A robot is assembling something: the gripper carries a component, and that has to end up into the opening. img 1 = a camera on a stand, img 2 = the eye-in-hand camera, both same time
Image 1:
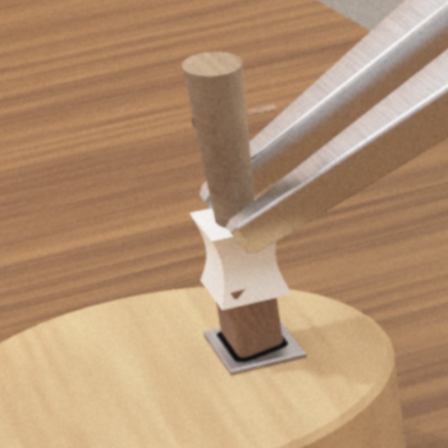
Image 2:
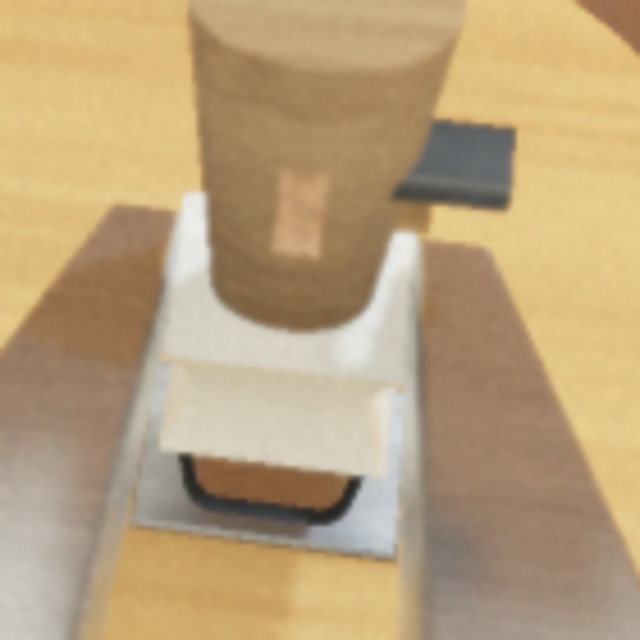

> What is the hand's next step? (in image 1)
It's lined up and straight, so push it straight in.
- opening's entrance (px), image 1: (253, 341)
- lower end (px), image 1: (253, 338)
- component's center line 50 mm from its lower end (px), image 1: (221, 123)
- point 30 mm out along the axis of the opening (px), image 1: (234, 214)
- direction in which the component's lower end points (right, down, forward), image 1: [0.10, 0.92, 0.37]
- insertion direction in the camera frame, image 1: [0.10, 0.92, 0.37]
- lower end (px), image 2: (272, 450)
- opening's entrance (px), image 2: (272, 454)
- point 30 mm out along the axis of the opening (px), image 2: (292, 278)
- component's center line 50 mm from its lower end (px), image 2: (310, 121)
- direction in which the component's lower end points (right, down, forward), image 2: [0.03, 0.57, 0.82]
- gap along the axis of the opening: 0.7 mm
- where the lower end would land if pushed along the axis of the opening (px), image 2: (272, 454)
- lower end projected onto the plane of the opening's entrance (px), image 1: (253, 341)
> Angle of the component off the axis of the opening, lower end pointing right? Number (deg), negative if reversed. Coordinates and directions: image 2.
0
